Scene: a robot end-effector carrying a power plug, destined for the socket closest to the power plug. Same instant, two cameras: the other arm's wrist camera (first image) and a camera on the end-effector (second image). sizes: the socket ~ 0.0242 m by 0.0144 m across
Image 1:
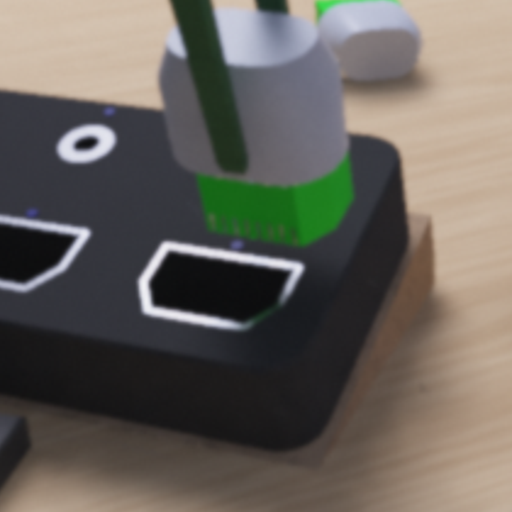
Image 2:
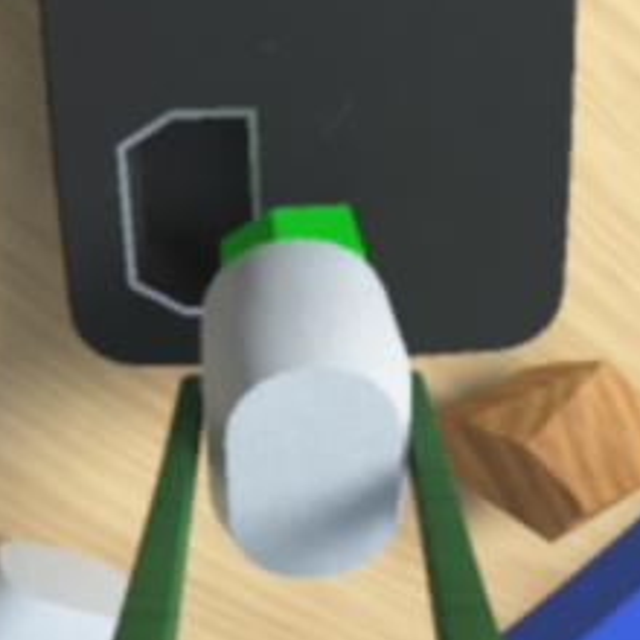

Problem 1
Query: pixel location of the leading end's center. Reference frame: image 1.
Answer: (271, 213)

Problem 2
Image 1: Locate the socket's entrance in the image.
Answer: (213, 286)

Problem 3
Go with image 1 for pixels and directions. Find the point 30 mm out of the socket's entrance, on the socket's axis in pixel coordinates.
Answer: (176, 145)

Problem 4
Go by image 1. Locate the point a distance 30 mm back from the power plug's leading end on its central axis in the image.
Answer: (245, 57)

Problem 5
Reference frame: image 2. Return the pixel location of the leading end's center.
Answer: (285, 304)

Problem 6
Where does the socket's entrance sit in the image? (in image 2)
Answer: (191, 215)

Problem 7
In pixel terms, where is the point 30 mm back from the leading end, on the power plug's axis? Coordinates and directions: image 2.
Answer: (310, 456)

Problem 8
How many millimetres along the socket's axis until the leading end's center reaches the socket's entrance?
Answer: 8.5 mm

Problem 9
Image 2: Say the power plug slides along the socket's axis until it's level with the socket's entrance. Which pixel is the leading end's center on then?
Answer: (284, 272)

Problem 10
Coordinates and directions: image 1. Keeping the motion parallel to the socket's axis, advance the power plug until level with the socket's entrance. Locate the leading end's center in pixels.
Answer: (279, 251)

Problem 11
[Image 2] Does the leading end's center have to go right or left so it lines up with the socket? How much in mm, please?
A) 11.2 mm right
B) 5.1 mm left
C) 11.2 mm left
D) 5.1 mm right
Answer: C

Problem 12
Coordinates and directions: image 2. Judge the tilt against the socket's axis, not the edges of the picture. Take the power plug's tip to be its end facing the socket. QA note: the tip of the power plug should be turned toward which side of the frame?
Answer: Right

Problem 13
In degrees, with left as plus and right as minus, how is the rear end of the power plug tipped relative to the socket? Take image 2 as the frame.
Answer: -3°

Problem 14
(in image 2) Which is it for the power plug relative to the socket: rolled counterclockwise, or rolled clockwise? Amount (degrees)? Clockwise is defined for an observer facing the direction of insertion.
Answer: clockwise, 1°

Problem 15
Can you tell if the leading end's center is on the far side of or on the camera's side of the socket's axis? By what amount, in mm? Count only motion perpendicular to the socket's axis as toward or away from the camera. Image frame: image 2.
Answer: far side, 6.7 mm

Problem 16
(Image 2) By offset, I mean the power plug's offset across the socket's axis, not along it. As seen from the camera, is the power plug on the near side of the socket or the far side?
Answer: far
